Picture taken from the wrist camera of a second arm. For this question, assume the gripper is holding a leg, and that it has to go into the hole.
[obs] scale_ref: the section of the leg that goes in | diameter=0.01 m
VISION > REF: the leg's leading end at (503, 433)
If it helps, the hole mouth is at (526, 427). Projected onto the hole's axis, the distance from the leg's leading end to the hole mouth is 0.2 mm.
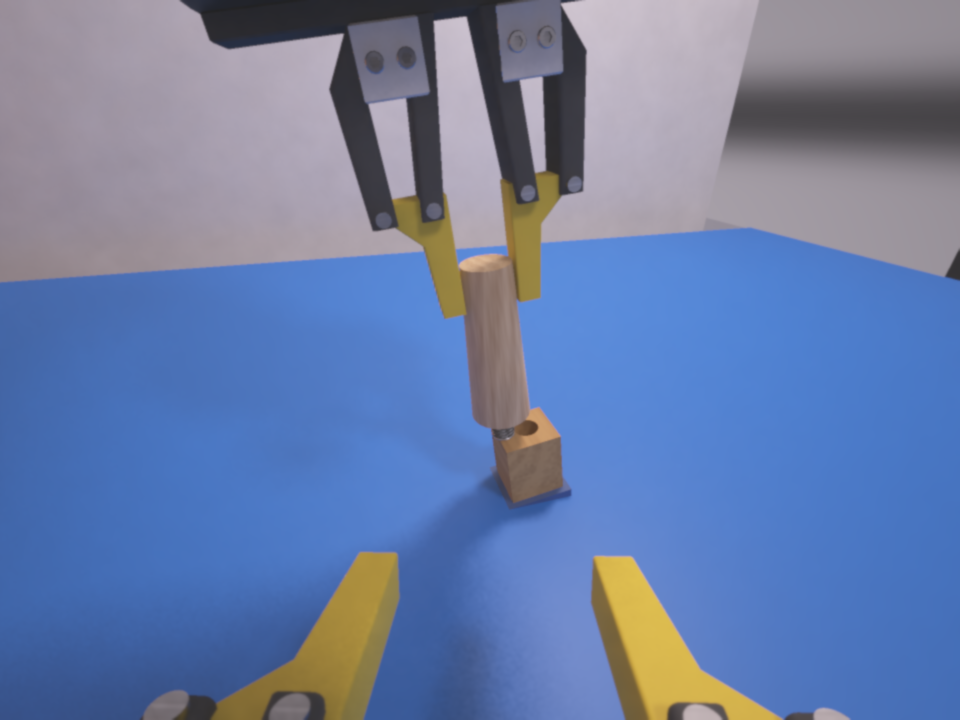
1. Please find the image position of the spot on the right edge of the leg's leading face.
(514, 432)

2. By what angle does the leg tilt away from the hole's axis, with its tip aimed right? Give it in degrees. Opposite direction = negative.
-0.9

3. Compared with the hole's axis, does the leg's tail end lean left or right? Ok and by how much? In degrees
right, 0.9°

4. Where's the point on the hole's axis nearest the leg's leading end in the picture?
(526, 427)

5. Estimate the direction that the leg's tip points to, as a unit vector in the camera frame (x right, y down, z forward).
[0.11, 0.86, 0.50]

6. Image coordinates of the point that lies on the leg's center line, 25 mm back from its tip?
(498, 384)

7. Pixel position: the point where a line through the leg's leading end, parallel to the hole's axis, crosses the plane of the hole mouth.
(503, 433)

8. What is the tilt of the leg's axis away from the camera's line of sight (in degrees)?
50.3°

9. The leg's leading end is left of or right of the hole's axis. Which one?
left

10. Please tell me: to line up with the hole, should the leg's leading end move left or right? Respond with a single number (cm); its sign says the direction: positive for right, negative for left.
1.0

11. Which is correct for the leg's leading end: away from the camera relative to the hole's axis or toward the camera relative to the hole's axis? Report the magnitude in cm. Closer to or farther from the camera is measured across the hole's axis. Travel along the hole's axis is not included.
toward, 0.3 cm

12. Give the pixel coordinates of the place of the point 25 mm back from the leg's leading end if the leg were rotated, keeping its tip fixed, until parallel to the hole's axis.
(497, 384)
